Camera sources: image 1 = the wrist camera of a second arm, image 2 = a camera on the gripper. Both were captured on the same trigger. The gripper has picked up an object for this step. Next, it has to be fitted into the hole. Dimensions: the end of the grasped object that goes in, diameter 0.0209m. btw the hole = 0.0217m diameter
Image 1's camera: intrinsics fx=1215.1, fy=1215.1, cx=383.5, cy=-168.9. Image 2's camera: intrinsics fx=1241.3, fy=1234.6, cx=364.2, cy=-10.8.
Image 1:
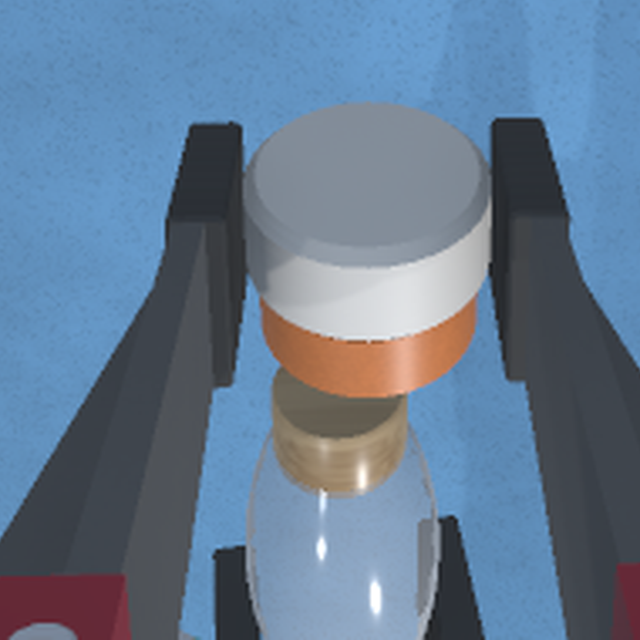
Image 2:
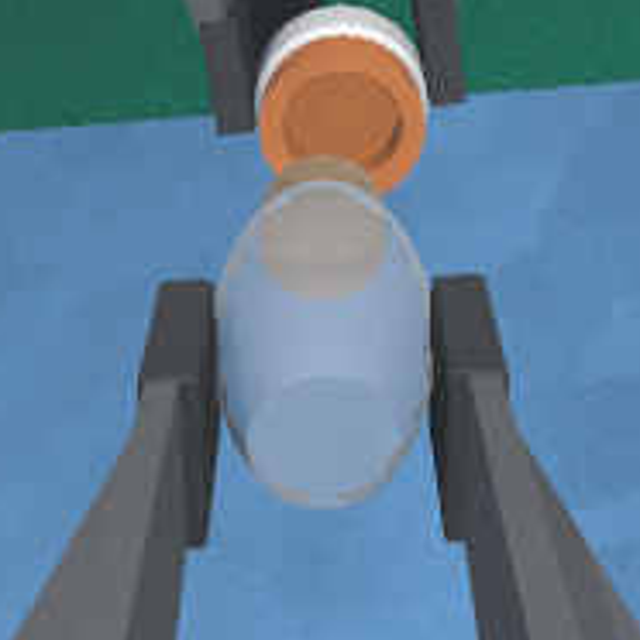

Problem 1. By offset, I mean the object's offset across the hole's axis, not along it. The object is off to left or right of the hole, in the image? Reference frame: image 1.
Left

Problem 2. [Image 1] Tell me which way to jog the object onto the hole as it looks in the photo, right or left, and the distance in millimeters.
Right, 5 millimeters

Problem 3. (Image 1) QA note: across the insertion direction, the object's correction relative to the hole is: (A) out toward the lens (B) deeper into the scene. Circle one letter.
A

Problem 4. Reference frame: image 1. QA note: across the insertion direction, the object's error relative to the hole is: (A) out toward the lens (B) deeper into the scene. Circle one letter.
B
